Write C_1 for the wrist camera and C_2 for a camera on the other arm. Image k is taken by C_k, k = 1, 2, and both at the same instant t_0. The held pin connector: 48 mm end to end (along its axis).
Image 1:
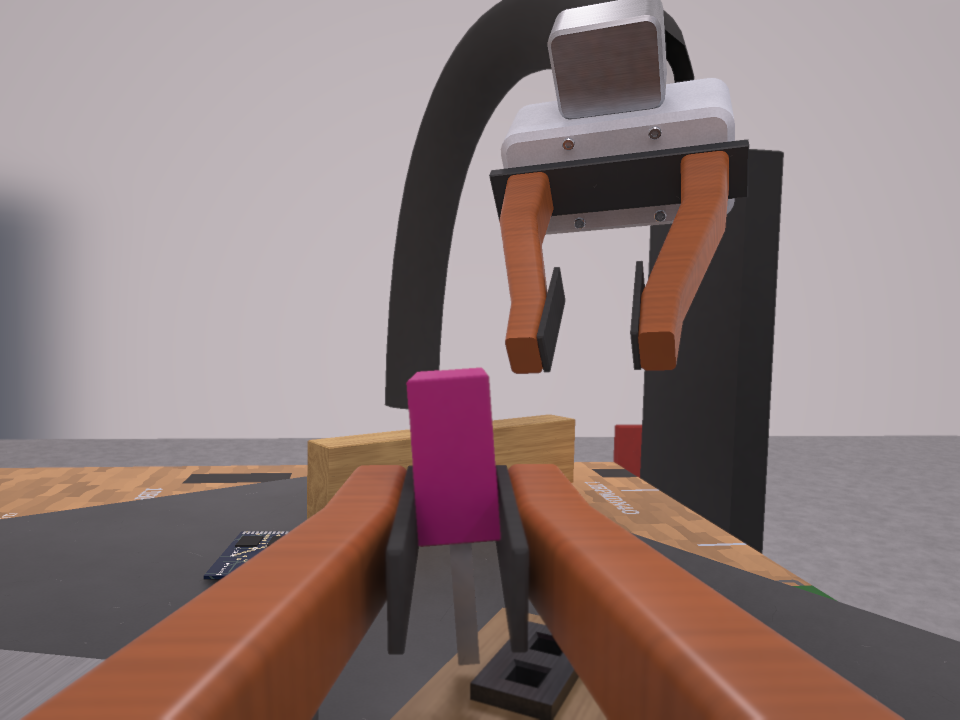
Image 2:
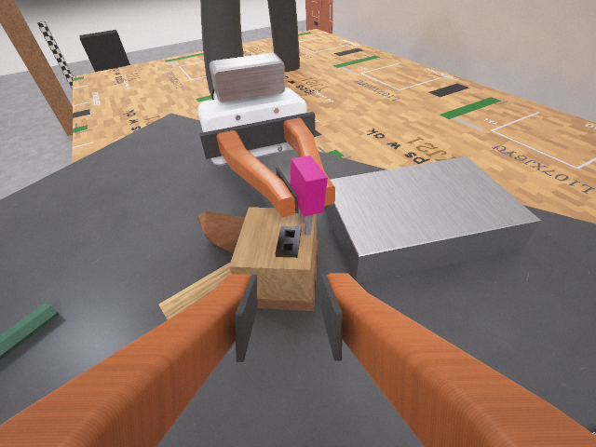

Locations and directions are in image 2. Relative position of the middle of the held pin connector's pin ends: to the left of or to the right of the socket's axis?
Right

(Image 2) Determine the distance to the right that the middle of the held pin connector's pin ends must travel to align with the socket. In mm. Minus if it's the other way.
-11.3

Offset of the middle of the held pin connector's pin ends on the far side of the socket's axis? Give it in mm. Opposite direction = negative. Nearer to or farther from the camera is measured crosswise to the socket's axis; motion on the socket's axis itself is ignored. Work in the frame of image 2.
6.4

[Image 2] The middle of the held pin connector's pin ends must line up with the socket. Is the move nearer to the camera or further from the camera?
Nearer

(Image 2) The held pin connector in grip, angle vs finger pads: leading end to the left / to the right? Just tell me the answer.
Left

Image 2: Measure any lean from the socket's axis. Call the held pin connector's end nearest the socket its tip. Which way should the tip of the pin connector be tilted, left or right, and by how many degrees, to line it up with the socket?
Right, 6 degrees

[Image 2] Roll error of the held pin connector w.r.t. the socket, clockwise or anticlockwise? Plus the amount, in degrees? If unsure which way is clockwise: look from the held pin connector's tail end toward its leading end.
26° anticlockwise

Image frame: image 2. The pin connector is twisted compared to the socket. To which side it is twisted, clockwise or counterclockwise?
Counterclockwise
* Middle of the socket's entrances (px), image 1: (537,657)
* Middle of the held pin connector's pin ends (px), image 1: (468,643)
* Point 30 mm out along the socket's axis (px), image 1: (542,496)
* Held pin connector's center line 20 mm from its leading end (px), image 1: (460,532)
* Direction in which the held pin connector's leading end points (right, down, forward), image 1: [0.07, 1.00, 0.03]
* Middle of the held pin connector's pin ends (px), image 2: (304,227)
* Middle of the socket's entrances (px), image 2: (288,239)
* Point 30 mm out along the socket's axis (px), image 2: (284,205)
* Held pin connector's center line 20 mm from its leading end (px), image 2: (305,204)
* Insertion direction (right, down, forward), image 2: [0.06, 0.73, 0.68]
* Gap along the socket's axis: 3.9 mm
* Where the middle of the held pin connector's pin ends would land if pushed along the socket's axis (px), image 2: (304,231)
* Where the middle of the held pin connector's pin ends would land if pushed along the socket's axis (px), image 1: (467,665)

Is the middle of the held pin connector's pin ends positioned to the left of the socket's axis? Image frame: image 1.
Yes

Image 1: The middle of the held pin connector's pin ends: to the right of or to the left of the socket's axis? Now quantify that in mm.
12.4 mm left
